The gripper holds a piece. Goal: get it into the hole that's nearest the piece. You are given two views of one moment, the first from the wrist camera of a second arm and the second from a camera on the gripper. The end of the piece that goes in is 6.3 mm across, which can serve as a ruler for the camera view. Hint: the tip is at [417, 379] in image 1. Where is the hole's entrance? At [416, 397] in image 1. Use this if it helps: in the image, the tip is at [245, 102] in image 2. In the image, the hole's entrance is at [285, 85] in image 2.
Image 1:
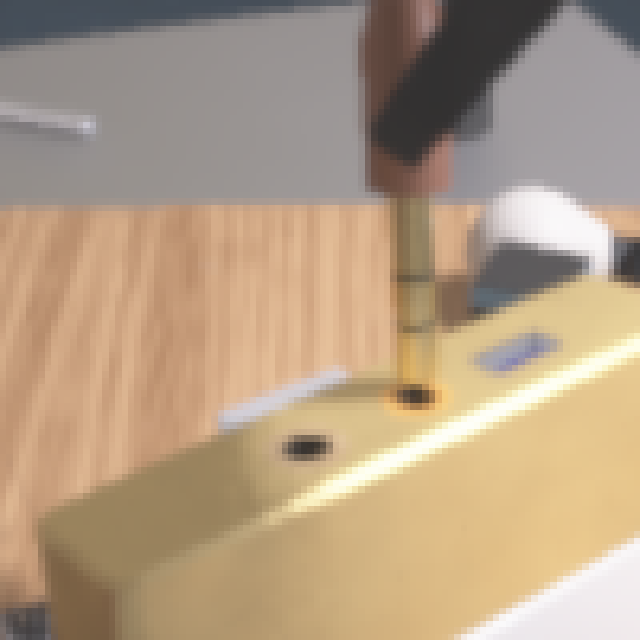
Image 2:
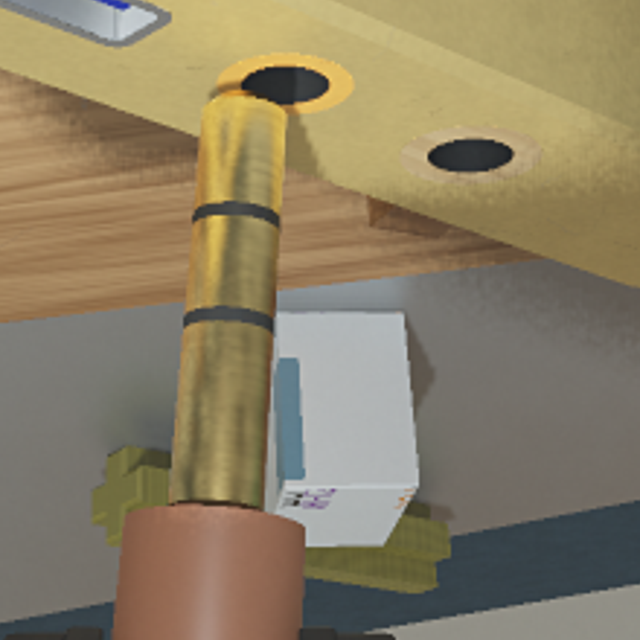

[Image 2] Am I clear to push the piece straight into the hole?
Not yet. Tilt the piece's back end 3° to the right, pivoting on its tip. Shift the piece 3.0 mm to the right. Then guide it straight in.
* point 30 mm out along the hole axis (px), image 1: [410, 205]
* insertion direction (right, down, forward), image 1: [0.03, 0.82, 0.58]
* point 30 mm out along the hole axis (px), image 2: [284, 501]
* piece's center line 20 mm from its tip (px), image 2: [225, 371]
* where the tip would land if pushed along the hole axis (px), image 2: [245, 86]
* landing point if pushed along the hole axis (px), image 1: [417, 387]
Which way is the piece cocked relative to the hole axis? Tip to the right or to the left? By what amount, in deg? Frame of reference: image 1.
1° right
